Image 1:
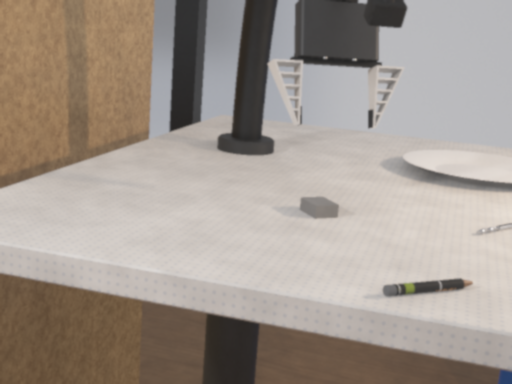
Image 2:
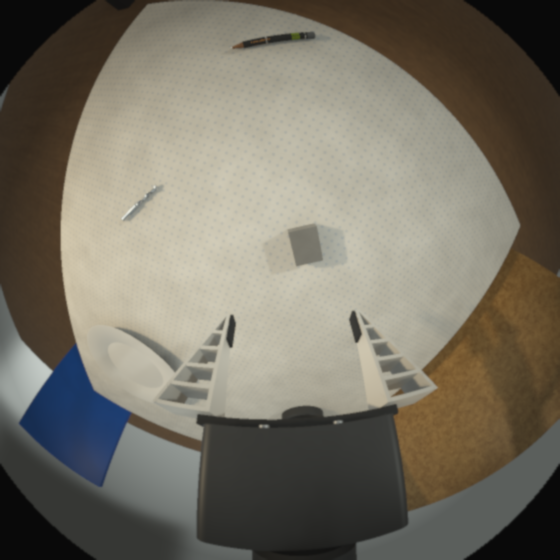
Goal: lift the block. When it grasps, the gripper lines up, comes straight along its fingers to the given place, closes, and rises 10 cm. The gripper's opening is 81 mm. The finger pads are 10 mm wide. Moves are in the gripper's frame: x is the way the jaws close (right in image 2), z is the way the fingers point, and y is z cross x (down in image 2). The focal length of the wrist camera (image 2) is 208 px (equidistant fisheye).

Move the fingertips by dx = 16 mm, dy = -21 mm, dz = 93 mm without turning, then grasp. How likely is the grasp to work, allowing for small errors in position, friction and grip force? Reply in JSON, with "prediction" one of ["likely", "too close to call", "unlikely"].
{"prediction": "likely"}
